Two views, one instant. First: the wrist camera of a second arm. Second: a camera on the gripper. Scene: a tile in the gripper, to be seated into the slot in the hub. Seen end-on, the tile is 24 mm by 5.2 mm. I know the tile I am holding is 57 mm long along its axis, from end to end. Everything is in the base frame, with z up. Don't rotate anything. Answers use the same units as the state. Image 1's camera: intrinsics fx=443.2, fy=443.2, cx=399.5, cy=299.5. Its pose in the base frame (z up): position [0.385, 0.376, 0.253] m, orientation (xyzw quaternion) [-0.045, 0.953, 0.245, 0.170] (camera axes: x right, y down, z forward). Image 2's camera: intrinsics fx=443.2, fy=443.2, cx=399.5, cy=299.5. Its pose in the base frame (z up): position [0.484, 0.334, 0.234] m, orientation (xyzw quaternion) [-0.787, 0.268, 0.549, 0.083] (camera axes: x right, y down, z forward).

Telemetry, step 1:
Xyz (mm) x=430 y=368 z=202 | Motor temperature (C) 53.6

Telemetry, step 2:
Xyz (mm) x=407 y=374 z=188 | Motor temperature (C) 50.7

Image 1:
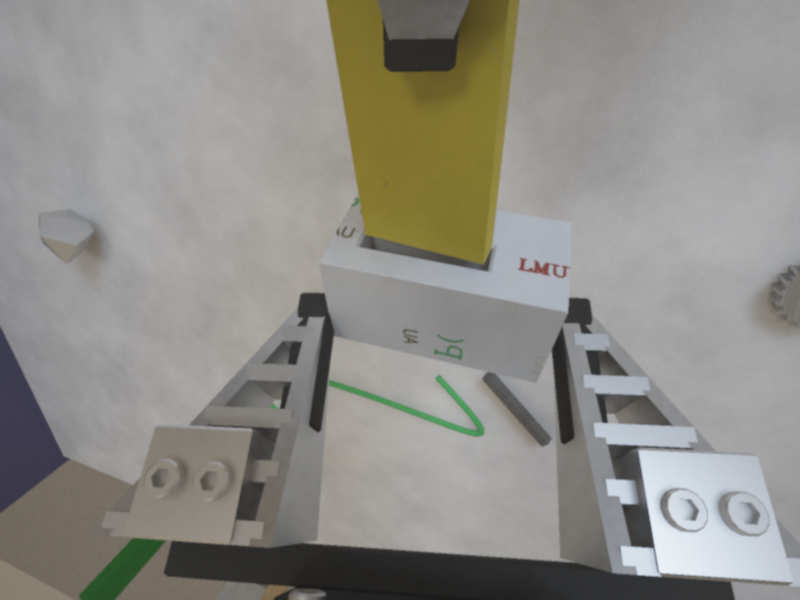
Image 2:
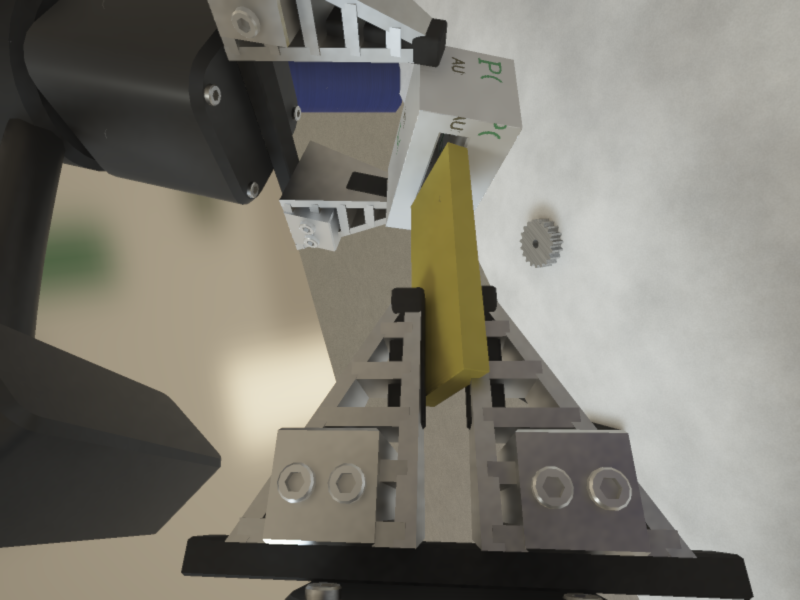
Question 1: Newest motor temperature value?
50.7 C

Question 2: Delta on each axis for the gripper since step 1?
x=-23 y=6 z=-14

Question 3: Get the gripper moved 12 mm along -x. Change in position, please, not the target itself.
x=-12 y=0 z=0

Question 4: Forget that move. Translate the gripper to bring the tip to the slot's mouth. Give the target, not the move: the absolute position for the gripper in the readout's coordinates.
x=408 y=375 z=187
